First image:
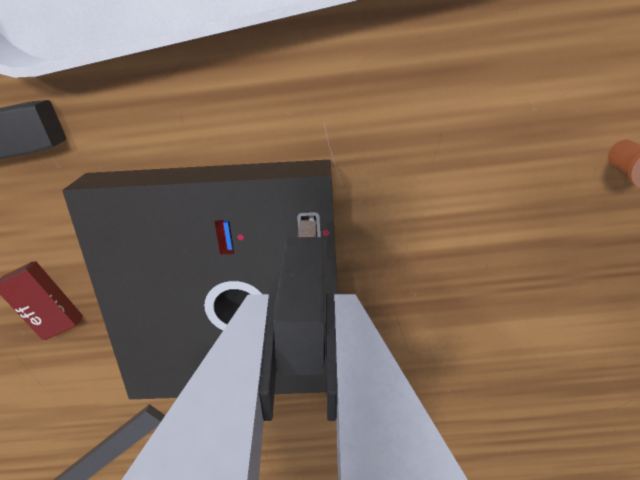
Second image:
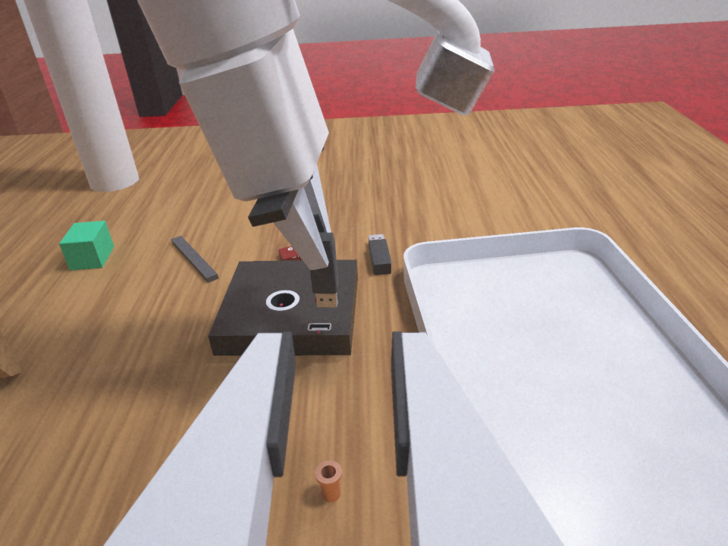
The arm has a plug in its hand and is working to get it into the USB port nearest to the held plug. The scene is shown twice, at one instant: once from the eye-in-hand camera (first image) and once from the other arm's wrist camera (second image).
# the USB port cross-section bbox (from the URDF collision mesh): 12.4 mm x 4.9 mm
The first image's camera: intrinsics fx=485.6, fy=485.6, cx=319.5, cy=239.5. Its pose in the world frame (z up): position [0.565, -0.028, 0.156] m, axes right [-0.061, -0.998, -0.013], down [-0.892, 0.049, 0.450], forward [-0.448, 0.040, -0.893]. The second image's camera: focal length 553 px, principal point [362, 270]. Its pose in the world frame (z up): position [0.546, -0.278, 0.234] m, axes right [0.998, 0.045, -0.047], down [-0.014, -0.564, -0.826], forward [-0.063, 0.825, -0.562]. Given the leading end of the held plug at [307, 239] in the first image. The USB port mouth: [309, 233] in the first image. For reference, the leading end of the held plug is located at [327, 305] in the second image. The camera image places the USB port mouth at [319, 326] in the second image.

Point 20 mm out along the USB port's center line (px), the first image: [307, 264]
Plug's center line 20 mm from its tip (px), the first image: [305, 276]
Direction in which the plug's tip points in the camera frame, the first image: [0.01, -0.45, 0.89]
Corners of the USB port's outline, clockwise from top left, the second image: [310, 324], [330, 324], [329, 329], [309, 329]
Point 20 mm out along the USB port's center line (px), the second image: [316, 300]
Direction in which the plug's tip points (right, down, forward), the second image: [0.05, 0.83, 0.56]
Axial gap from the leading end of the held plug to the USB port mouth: 17 mm
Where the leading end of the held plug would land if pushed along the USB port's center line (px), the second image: [329, 327]
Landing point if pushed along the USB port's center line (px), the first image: [309, 215]

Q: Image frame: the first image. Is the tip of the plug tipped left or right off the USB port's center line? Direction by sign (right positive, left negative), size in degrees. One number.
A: 0

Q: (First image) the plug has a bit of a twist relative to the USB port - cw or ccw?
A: cw

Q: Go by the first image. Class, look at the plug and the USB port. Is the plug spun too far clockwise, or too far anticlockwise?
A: clockwise

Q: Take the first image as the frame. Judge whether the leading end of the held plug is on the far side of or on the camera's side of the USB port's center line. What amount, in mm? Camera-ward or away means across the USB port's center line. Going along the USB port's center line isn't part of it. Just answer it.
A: 6 mm to the camera's side

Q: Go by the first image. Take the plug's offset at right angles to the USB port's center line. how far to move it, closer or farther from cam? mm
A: farther, 6 mm
